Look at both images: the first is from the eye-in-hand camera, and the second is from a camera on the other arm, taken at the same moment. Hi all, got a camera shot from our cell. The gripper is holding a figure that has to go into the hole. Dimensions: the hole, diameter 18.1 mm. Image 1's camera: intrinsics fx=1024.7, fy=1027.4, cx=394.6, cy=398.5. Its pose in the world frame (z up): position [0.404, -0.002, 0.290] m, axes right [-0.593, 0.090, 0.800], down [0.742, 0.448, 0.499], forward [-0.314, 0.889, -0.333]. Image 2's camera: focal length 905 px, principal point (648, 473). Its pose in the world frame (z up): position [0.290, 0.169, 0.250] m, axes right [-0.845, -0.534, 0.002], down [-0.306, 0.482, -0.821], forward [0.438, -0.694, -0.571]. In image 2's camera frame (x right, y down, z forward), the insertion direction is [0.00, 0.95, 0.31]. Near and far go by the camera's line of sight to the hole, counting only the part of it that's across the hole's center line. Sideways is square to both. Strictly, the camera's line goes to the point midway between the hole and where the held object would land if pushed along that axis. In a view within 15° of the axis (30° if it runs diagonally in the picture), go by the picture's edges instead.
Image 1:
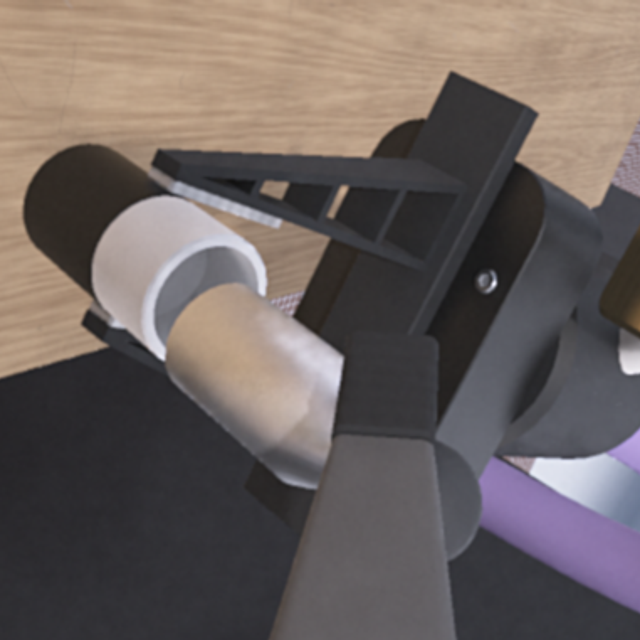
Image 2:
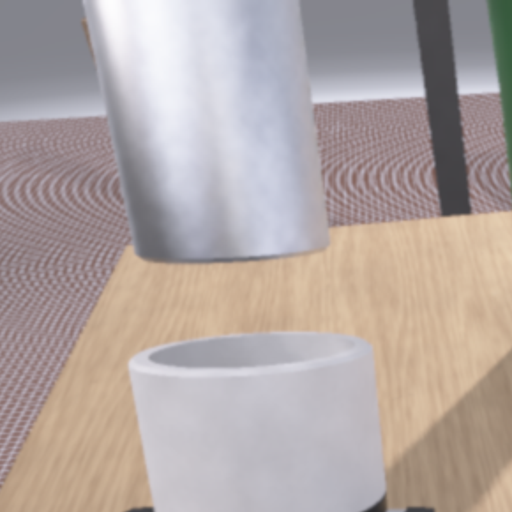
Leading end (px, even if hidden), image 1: (216, 337)
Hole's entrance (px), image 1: (207, 303)
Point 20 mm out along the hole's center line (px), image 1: (288, 366)
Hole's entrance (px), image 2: (255, 349)
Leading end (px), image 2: (237, 253)
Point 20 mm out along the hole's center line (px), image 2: (224, 124)
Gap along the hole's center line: 8.6 mm
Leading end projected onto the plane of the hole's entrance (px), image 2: (249, 342)
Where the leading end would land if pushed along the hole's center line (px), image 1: (183, 310)
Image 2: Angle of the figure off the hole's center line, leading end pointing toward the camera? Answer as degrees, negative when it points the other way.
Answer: -1
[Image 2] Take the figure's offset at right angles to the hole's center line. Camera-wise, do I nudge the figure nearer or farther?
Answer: nearer
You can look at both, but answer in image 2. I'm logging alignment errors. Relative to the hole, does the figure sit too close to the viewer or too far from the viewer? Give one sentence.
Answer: It sits too far from the viewer.
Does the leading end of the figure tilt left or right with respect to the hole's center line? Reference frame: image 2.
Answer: Right
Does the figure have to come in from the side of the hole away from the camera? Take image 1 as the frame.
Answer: No
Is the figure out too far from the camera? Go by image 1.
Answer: No
